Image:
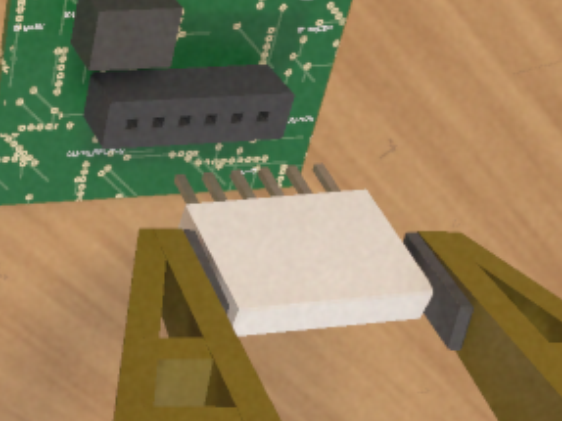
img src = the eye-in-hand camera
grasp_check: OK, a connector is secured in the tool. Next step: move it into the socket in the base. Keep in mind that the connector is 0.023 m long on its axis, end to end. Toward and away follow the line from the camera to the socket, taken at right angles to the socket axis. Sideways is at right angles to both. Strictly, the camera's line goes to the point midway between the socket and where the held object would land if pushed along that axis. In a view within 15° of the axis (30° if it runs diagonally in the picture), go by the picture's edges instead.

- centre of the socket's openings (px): (198, 121)
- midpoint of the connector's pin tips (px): (248, 172)
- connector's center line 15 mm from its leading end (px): (302, 263)
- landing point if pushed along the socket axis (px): (213, 125)
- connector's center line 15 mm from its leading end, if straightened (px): (308, 249)

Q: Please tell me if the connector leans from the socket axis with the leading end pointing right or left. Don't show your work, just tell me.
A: right

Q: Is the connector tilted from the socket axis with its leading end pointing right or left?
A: right

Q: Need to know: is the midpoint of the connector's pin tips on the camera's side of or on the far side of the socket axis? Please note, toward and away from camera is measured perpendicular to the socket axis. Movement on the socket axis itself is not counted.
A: far side

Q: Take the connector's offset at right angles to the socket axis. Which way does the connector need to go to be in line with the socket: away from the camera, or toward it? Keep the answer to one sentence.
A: It needs to go toward the camera.

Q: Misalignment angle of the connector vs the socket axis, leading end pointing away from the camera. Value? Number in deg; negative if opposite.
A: -6

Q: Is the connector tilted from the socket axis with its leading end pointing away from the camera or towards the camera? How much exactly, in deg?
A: 6° towards
